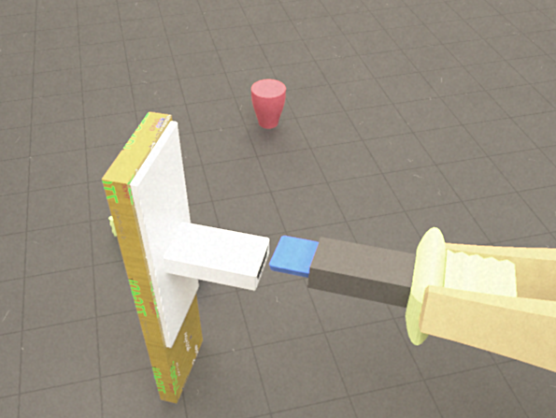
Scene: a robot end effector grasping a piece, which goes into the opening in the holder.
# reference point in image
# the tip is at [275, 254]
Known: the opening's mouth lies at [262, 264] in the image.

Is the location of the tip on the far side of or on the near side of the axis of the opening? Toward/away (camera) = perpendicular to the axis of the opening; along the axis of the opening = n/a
near side
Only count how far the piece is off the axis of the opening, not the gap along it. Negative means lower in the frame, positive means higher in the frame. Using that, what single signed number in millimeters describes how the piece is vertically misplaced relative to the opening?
+5 mm
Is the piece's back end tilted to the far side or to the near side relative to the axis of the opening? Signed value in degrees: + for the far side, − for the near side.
-2
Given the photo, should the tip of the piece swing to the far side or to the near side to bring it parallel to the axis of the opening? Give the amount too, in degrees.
near side, 2°
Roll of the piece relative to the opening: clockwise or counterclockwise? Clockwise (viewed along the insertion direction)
clockwise
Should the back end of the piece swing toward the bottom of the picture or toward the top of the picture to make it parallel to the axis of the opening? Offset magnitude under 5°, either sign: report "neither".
neither
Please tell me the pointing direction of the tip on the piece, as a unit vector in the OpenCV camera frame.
[-0.96, -0.19, 0.21]
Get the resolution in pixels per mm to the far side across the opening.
0.4
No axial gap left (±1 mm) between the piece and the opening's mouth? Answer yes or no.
no
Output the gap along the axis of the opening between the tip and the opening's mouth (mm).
12 mm
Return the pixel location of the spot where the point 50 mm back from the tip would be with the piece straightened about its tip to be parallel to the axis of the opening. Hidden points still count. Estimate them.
[417, 281]
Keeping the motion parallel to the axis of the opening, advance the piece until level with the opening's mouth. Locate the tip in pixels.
[243, 248]
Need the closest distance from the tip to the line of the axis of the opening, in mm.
44 mm
